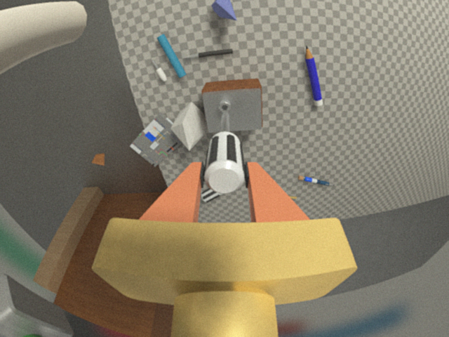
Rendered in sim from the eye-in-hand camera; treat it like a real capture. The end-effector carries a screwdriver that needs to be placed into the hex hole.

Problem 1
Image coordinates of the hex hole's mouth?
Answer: x=224, y=107
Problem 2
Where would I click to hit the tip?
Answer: x=225, y=114
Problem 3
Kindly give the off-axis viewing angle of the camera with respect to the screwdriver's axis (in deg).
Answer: 18 degrees
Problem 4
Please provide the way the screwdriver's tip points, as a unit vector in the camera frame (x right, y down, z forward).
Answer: [0.01, -0.54, 0.84]
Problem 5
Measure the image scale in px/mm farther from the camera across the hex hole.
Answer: 0.7
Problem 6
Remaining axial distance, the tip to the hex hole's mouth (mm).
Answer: Hard to tell from this far: probably 15 to 43 mm. A closer look would help.
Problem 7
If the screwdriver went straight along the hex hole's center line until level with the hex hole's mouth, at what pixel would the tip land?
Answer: x=226, y=106
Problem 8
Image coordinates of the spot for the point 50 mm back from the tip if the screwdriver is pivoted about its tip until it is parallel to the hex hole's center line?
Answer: x=223, y=135
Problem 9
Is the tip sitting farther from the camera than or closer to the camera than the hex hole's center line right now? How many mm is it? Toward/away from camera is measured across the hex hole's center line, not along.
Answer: Closer, 1 mm
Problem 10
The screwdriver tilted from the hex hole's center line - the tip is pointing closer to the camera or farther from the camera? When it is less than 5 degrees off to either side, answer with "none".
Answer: Farther
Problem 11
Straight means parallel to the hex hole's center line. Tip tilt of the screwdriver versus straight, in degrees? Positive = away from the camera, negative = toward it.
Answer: +6°
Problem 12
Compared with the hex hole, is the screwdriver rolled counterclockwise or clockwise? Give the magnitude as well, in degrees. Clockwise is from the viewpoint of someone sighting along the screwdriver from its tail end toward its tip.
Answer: Hard to tell from this view: somewhere between 41 degrees clockwise and 1 degree clockwise. I'd look again from closer, or from another side.
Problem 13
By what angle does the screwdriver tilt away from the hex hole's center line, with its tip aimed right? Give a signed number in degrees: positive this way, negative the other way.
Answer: -2
